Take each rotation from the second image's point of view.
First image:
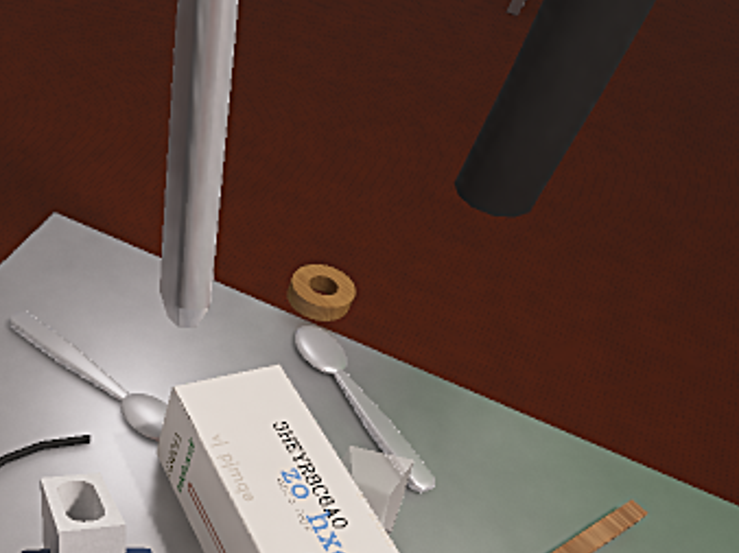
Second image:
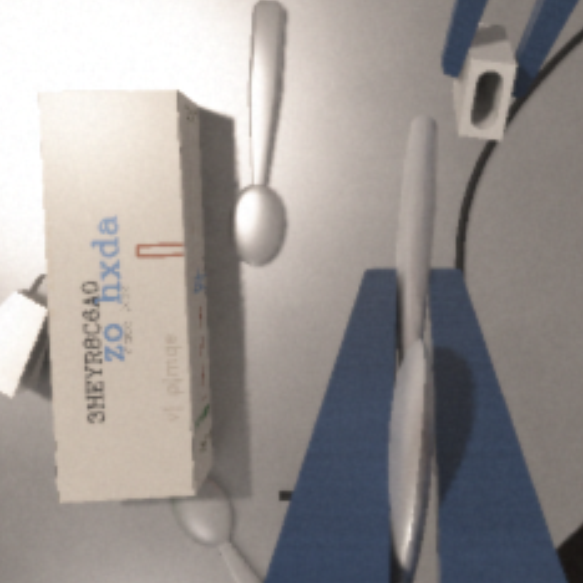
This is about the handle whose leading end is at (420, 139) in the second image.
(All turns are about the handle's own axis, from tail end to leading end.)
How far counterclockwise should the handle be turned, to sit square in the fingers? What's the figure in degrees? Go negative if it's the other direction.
10.5
